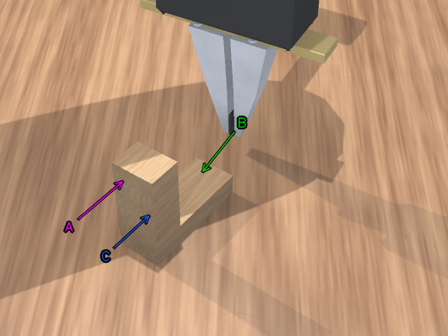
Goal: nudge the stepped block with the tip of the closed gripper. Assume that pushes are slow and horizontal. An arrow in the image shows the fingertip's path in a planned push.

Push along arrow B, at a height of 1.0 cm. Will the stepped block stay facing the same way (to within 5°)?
Yes.
